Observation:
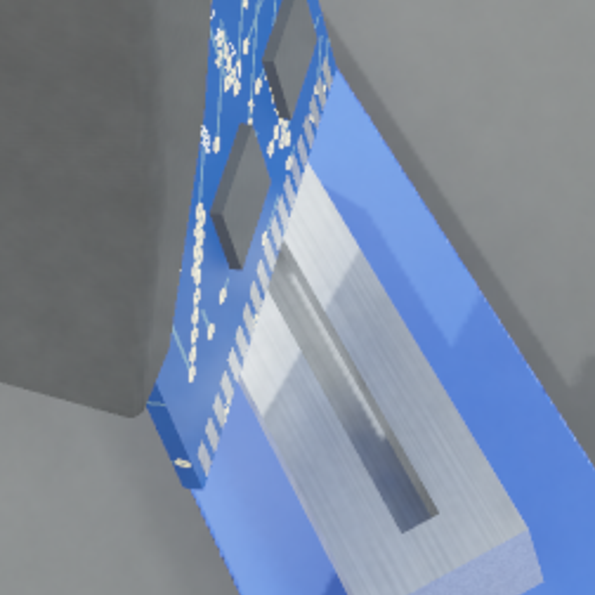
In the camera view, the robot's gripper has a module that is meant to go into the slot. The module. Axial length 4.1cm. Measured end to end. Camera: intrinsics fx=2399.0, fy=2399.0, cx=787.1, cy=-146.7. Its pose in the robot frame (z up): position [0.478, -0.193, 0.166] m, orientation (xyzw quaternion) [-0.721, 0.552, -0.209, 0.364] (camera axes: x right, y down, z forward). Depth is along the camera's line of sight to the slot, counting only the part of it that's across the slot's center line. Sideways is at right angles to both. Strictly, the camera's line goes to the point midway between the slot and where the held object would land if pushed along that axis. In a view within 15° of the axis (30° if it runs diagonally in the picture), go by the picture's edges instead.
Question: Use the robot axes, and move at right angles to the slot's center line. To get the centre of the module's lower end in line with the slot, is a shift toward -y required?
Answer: yes
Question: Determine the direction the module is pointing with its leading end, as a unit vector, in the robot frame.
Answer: [0.12, 0.13, -0.98]
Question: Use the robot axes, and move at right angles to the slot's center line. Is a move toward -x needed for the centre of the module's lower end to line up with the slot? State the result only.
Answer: yes
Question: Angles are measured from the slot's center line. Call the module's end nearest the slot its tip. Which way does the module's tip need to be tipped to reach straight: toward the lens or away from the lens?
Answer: Toward the lens, by 10°.
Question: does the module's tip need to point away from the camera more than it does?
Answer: no
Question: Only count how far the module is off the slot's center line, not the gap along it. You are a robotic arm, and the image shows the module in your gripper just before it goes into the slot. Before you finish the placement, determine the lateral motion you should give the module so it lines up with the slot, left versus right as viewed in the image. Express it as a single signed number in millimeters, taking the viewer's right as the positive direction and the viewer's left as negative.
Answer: +2 mm
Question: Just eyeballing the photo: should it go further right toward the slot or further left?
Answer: It should go further right.
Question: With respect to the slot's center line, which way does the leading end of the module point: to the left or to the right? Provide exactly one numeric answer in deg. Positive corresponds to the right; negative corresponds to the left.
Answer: -1
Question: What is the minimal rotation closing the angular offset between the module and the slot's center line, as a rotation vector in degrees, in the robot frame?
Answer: [-7, 7, 0]
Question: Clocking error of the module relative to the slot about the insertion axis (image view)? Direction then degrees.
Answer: CW 39 deg
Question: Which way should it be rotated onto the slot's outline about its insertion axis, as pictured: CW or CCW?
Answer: CCW
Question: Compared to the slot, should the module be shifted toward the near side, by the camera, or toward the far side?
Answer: Toward the near side, 6 mm.
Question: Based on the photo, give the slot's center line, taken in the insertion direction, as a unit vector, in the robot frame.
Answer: [0.00, 0.00, -1.00]
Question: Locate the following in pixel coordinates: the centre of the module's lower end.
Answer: (265, 265)
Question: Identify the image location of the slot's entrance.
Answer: (319, 342)
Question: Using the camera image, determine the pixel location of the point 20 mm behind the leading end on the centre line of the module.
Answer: (217, 127)
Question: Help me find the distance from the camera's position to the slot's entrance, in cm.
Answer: 20.2 cm
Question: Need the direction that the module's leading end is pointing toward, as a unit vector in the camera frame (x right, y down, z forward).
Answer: [0.01, 0.65, 0.76]
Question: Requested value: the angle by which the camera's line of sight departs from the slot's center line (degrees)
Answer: 41°
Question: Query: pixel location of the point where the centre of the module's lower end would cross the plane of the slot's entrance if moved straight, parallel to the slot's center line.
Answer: (277, 298)
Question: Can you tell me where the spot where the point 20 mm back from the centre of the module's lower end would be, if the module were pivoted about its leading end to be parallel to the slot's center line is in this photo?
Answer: (202, 96)
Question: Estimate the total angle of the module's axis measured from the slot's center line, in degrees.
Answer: 10°
